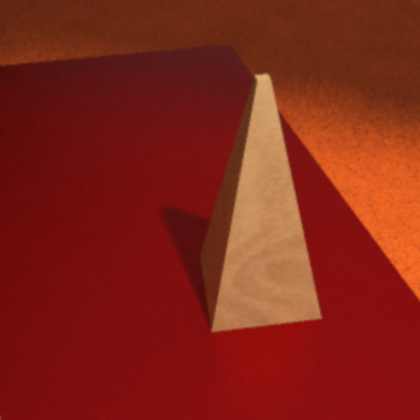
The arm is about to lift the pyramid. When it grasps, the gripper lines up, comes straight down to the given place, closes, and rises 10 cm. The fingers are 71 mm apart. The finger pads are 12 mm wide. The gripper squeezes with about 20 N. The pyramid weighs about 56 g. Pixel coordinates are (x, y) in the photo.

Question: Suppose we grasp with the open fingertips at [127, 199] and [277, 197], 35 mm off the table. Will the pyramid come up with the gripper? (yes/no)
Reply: no
